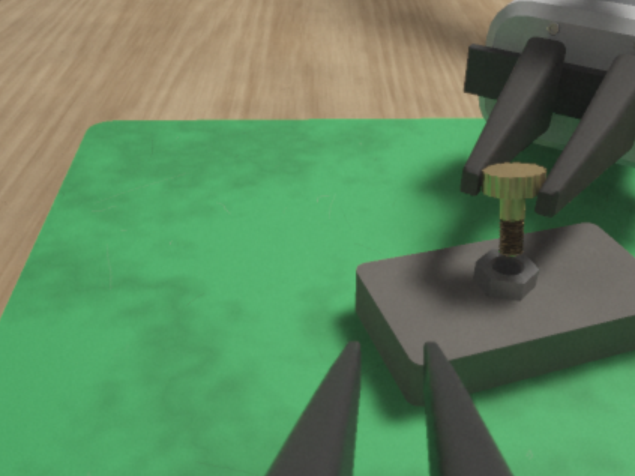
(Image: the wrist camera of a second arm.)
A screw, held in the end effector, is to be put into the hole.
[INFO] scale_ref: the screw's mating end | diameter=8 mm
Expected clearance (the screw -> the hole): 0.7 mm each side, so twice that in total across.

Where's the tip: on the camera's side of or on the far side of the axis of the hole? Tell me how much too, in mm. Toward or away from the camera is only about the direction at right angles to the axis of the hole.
far side, 4.3 mm
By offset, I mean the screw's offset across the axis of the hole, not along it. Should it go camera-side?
Yes.
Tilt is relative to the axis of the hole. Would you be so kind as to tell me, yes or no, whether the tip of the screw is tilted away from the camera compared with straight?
No
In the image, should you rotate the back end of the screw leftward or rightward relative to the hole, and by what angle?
Rightward, 9°
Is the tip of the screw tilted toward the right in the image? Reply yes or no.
yes
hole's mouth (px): [507, 265]
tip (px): [510, 252]
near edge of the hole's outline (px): [505, 273]
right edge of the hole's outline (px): [522, 268]
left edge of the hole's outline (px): [492, 262]
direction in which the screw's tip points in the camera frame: [0.04, 0.90, 0.43]
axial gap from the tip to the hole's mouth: 2.2 mm
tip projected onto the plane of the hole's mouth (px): [509, 258]
